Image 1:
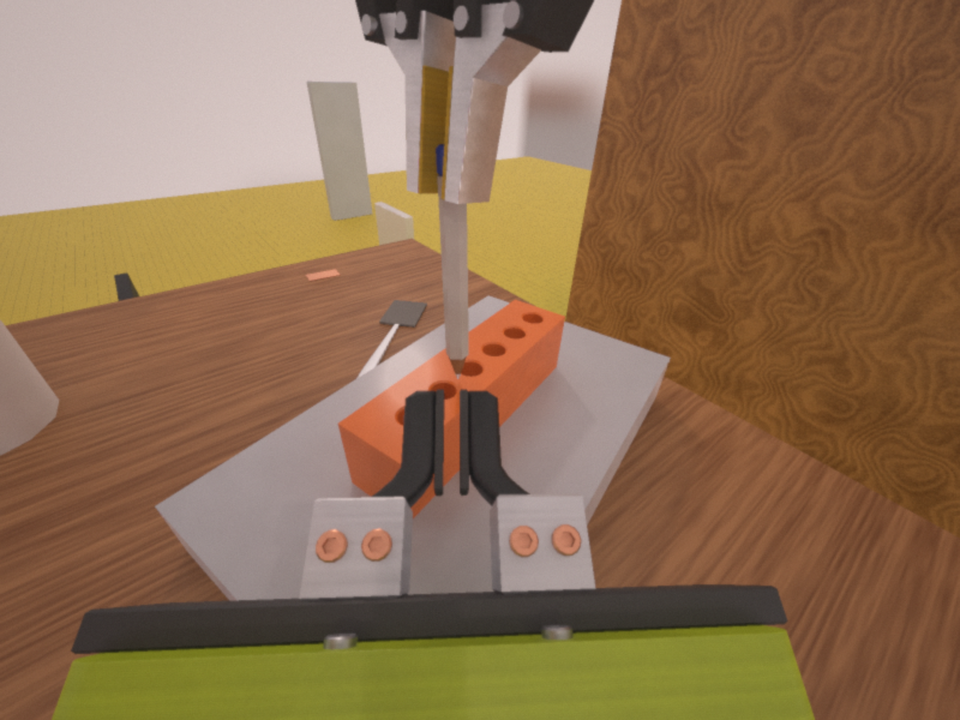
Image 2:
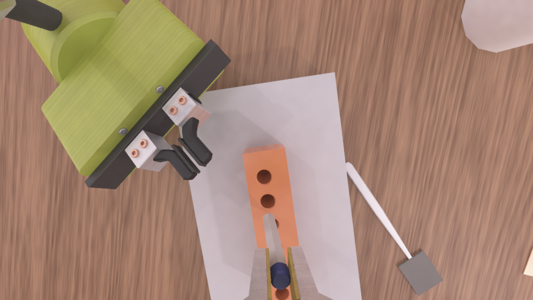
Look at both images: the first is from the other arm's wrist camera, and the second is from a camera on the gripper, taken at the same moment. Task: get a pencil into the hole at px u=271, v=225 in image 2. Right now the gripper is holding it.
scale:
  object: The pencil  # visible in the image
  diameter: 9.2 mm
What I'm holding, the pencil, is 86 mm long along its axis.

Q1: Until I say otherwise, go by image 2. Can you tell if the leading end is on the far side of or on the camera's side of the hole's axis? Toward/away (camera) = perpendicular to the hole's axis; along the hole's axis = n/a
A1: camera's side

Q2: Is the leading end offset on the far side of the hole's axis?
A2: no

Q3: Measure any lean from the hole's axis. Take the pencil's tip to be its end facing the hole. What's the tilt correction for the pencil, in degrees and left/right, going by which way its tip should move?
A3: 2.8° right

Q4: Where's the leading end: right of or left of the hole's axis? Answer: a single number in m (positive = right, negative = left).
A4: -0.0023

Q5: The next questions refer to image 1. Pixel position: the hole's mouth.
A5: (470, 367)

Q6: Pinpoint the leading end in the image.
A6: (458, 378)

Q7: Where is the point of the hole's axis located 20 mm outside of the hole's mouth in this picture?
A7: (471, 328)

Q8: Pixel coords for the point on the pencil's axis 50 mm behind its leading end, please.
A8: (454, 261)

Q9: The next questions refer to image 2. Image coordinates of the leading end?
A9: (267, 212)

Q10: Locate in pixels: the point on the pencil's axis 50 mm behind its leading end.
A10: (273, 243)

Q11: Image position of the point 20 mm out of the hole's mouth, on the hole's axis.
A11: (272, 236)

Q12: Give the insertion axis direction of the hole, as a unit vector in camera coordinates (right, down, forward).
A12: [-0.02, -0.12, 0.99]

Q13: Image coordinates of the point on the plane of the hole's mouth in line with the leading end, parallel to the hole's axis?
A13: (267, 212)

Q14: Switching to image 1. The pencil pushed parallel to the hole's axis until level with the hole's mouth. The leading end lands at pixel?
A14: (458, 381)

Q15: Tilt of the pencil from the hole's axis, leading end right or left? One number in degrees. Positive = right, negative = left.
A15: 1.5
